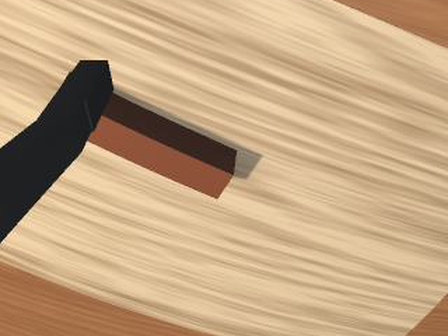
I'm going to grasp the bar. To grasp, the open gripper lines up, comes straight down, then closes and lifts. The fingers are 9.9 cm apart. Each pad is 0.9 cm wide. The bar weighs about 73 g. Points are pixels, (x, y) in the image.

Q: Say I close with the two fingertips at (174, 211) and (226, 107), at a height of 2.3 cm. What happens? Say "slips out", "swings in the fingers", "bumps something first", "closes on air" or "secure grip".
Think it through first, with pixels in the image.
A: Way in: clear.
The fingers overlap it by 0.3 cm from their tips.
Width at the pads: 2.4 cm
Once gripped, the pads press on it head-on.
Weight: about 73 g
Center of mass: (142, 137), 3.9 cm horizontally from the middle of where it's gripped
The pads can hold that.
Answer: secure grip
